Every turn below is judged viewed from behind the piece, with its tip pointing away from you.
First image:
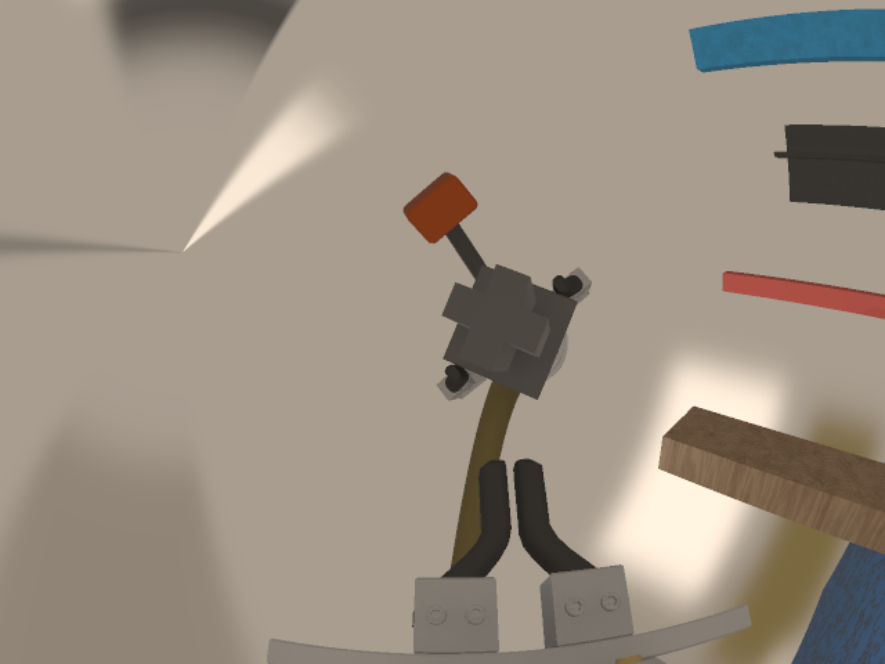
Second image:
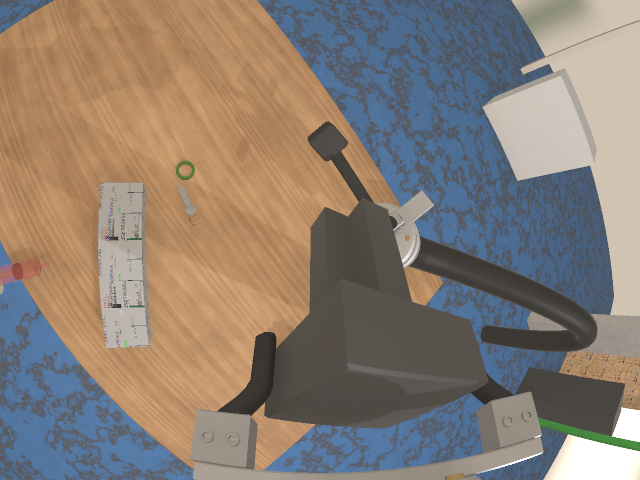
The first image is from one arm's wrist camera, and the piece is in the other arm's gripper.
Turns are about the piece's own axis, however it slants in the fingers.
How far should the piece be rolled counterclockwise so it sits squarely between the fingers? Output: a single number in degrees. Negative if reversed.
28

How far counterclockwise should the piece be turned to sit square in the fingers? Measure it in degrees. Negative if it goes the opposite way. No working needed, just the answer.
28
